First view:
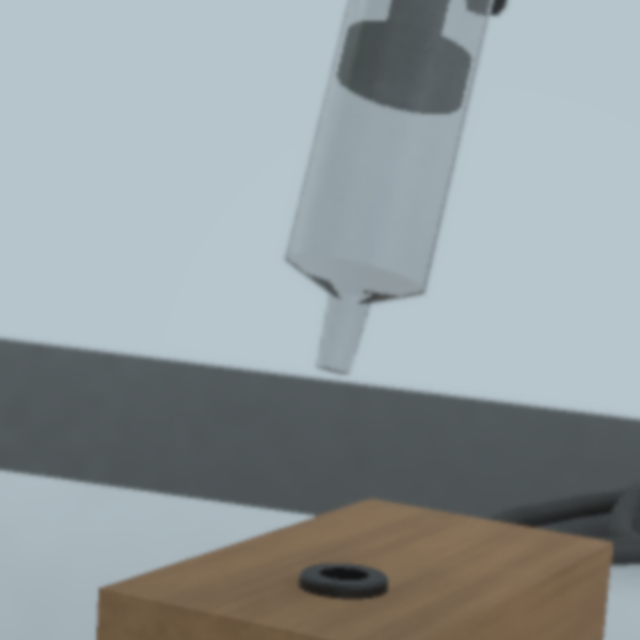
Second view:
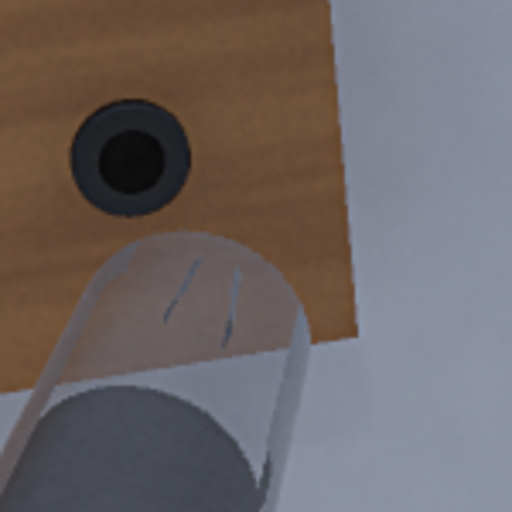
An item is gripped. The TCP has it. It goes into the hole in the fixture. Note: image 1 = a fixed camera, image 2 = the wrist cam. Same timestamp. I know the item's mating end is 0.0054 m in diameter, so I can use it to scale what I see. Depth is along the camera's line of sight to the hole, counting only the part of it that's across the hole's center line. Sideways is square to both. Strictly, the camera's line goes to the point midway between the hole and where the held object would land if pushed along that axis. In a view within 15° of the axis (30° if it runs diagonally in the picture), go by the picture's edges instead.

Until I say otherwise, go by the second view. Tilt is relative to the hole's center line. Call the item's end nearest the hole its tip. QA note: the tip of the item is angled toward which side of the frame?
Right

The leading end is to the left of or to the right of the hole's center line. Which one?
Right

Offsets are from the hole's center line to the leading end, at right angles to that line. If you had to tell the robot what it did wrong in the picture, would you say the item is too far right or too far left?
I'd say it's too far right.

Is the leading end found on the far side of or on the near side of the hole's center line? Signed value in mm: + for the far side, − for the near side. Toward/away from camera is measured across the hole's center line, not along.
2.6

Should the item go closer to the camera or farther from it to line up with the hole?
Closer

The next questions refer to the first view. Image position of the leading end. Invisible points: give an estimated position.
[332, 370]

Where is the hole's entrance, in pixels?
[344, 573]

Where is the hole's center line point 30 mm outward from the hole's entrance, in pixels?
[360, 343]

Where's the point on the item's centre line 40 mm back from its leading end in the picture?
[404, 68]

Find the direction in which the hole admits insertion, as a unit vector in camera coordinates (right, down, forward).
[-0.08, 0.98, 0.15]

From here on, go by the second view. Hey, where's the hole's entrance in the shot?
[132, 162]

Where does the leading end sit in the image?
[214, 278]

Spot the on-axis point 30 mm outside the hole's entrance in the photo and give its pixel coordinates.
[177, 280]

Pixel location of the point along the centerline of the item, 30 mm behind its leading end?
[152, 448]

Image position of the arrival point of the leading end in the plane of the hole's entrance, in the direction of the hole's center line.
[169, 174]

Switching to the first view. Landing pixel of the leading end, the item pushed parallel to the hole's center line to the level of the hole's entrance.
[318, 576]

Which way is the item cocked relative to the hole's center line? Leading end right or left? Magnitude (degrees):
Left, 9°

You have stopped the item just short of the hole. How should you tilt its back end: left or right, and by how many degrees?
Left, 9°

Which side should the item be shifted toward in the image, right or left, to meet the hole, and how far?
Right, 3.2 mm

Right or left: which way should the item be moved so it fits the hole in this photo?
right
